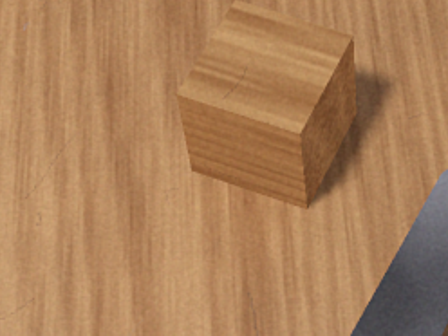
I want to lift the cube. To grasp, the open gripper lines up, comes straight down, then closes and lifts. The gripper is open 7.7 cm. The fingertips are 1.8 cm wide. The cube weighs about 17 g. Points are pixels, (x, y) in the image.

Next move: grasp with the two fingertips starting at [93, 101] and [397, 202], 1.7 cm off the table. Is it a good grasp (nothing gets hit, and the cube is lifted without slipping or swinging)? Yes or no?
Yes
